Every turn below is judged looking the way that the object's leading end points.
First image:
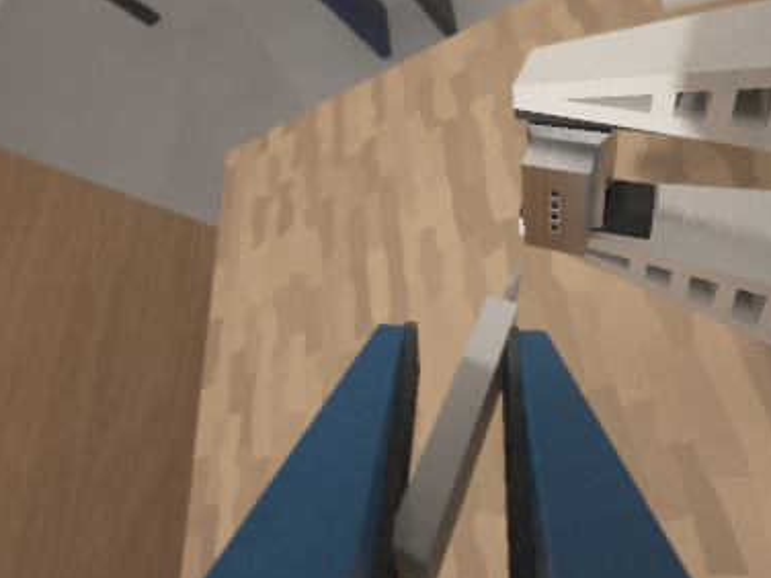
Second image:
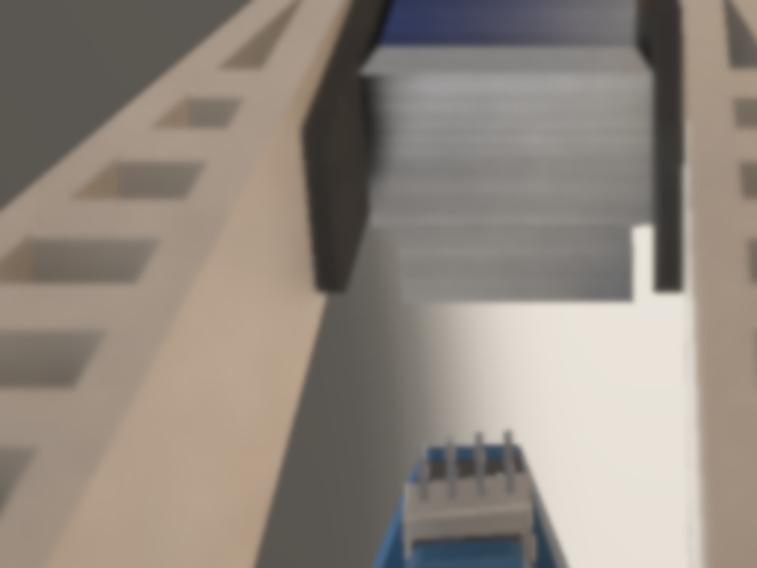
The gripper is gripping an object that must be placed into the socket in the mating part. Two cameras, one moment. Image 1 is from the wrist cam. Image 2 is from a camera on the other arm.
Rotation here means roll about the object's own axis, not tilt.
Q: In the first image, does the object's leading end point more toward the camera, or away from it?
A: away
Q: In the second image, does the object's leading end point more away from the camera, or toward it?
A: toward
